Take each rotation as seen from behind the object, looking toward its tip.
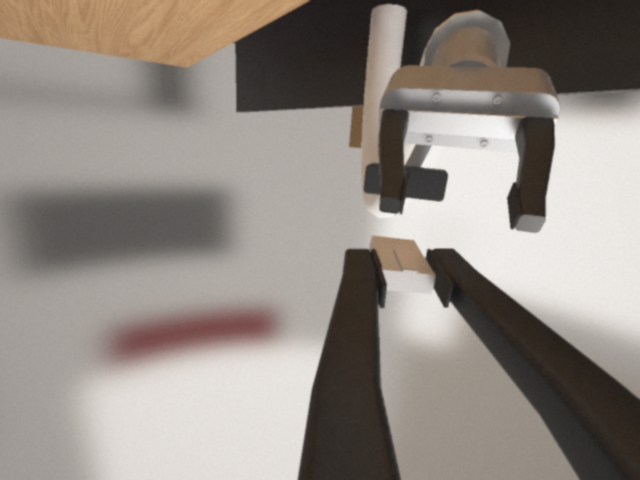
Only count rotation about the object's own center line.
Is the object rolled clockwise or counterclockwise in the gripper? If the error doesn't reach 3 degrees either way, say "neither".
Clockwise

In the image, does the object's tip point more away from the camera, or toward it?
Away
